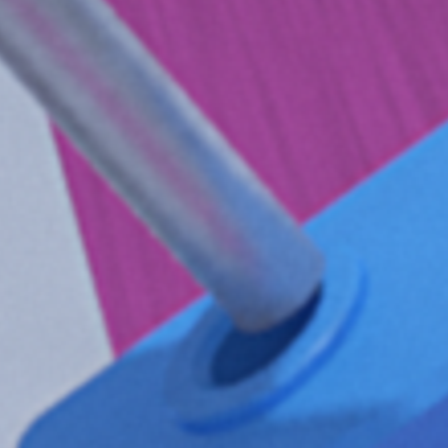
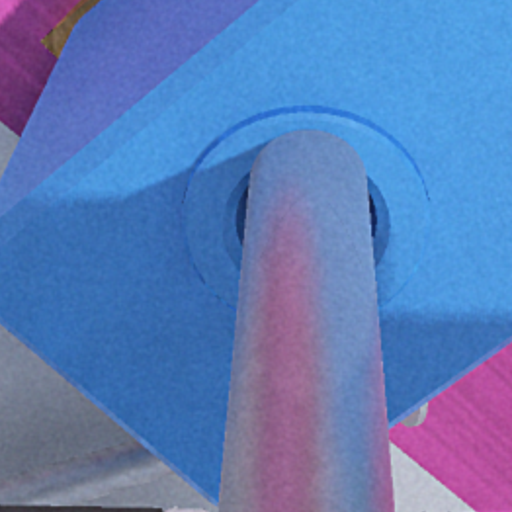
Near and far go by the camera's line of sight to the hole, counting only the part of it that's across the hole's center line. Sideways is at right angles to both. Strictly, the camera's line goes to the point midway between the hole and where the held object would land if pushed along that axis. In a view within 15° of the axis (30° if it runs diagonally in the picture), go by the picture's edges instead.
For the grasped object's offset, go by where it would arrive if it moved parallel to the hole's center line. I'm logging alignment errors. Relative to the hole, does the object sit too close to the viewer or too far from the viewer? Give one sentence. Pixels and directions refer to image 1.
It sits too far from the viewer.
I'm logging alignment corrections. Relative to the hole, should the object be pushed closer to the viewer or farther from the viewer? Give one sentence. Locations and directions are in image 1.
It should be pushed closer to the viewer.
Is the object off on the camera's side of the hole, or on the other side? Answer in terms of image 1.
the other side
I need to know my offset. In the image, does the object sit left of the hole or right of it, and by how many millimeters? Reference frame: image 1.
Right of it, 3.3 mm
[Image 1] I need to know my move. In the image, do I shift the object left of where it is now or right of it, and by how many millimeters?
Left of it, 3.3 mm
